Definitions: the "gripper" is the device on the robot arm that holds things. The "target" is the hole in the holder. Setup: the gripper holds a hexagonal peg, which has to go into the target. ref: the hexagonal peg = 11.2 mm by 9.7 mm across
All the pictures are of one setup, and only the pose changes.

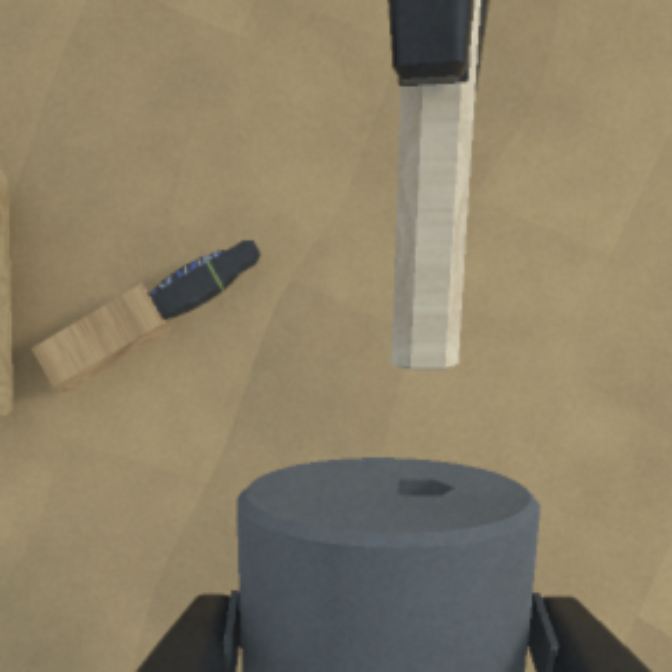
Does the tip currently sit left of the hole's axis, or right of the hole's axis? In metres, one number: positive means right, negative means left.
0.000
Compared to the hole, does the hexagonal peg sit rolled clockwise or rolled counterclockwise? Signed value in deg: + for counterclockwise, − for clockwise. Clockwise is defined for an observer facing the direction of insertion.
0
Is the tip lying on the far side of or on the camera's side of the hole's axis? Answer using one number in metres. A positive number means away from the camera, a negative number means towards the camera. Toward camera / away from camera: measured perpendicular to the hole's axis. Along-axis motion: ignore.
-0.001
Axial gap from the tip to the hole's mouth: 0.021 m

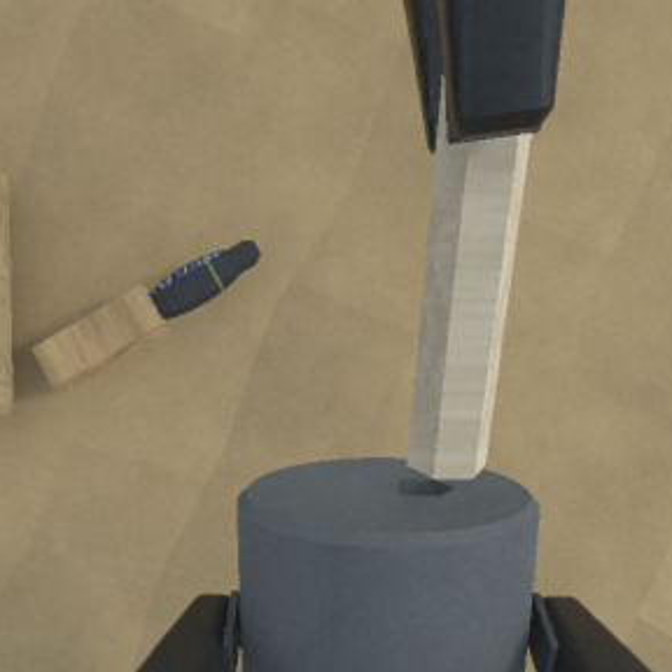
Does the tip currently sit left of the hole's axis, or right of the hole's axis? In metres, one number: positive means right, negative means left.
0.004
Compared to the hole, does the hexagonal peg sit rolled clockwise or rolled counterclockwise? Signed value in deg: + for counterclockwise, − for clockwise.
4
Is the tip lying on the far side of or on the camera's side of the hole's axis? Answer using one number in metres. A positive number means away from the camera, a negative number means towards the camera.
-0.028
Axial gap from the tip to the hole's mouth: 0.011 m

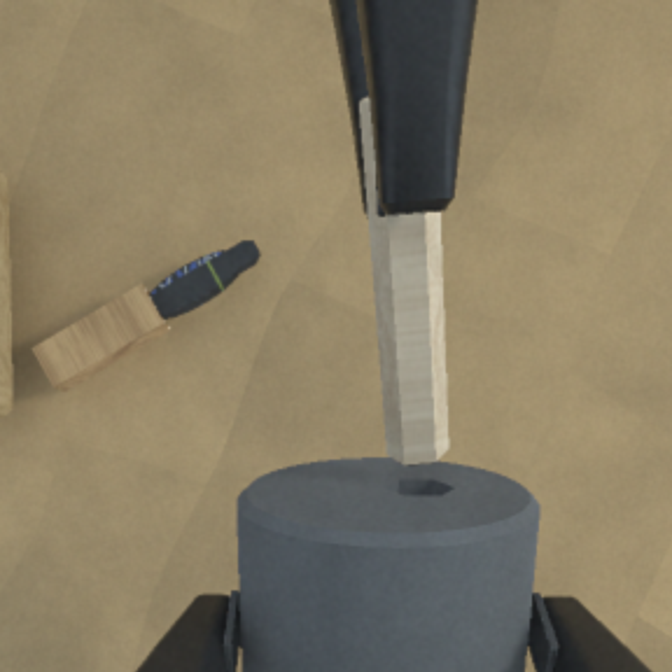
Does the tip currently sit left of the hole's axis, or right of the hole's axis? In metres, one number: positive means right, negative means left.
-0.001
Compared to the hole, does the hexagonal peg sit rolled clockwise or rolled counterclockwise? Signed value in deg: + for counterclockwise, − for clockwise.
-1
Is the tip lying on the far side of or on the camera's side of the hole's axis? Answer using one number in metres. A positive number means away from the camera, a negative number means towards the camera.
0.006
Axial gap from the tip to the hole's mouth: 0.005 m

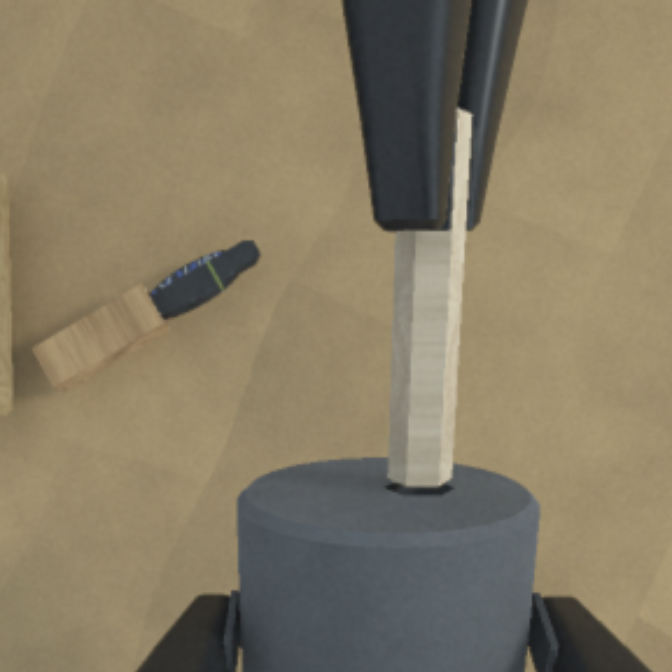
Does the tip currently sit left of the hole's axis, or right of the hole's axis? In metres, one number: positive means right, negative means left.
0.000
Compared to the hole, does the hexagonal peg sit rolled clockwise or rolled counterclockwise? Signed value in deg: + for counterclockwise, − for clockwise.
0
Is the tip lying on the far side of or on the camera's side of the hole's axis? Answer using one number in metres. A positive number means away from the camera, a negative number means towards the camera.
0.000
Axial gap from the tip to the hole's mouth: 0.001 m

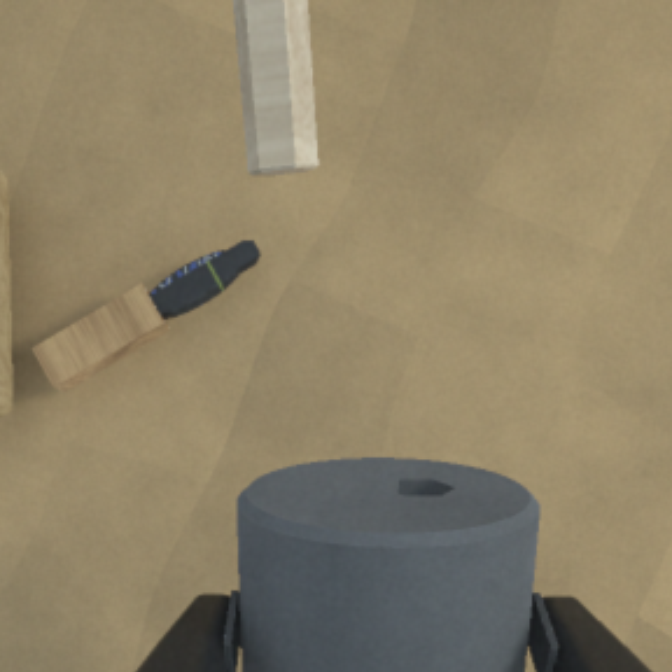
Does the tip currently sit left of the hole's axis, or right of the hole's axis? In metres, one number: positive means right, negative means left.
-0.024
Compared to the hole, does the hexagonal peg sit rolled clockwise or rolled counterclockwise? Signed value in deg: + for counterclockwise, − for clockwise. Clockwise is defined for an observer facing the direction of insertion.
-7
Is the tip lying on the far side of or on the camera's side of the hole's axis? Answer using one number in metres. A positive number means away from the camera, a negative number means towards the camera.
-0.002
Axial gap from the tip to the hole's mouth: 0.052 m

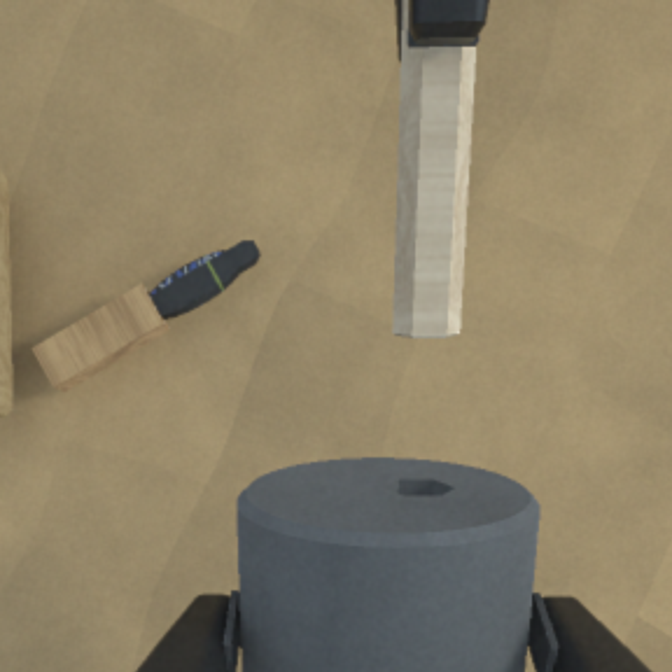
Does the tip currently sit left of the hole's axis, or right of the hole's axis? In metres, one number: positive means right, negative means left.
0.000
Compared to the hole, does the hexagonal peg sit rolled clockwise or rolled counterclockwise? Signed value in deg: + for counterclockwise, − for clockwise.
0
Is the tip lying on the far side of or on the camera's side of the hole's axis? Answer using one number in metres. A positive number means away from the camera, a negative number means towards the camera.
0.000
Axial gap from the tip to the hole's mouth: 0.026 m

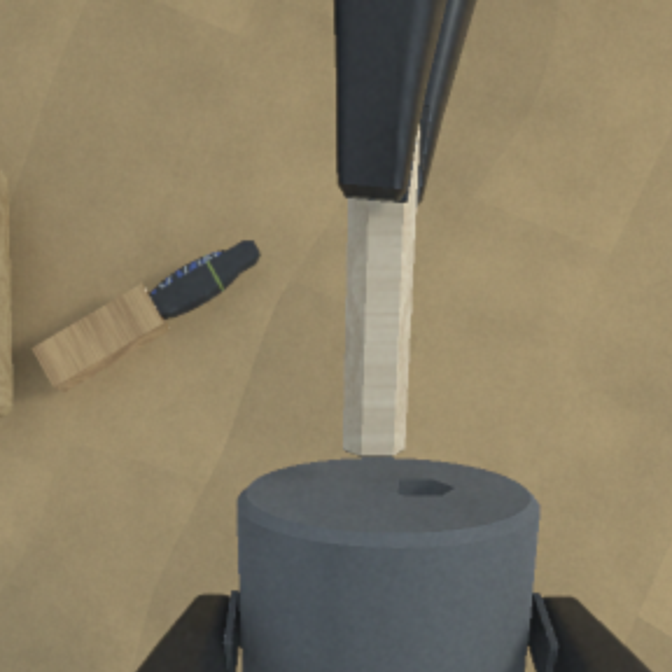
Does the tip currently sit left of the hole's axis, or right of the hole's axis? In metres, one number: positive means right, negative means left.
-0.008
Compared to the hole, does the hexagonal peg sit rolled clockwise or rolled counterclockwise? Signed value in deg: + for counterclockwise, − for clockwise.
4
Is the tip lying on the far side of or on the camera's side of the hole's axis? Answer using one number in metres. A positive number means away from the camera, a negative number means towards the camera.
0.003
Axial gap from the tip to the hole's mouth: 0.006 m
